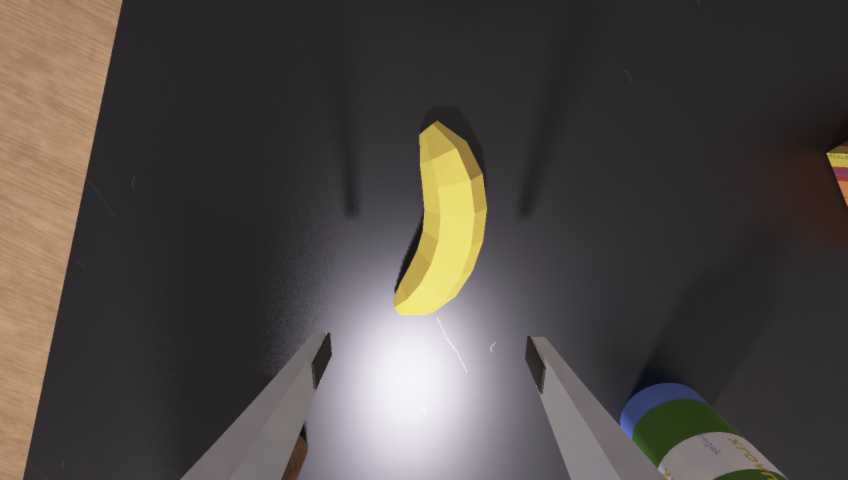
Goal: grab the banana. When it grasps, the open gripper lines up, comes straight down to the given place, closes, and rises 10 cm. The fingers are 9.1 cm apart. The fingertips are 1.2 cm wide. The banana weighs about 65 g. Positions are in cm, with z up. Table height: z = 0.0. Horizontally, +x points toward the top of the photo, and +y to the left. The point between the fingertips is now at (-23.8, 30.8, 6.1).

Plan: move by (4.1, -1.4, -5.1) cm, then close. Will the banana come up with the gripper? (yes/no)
yes

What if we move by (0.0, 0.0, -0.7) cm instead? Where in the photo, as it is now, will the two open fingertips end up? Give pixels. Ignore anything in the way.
(335, 335) and (522, 338)

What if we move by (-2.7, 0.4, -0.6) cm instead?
(330, 383) and (509, 386)

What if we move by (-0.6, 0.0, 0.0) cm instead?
(332, 355) and (524, 358)
